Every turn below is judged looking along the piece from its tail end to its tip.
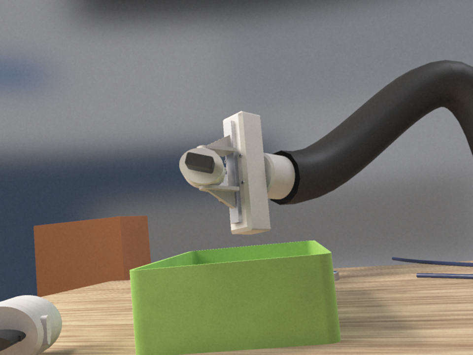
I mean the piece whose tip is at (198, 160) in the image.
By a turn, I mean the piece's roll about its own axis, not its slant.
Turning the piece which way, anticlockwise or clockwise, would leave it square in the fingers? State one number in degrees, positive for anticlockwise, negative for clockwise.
-17
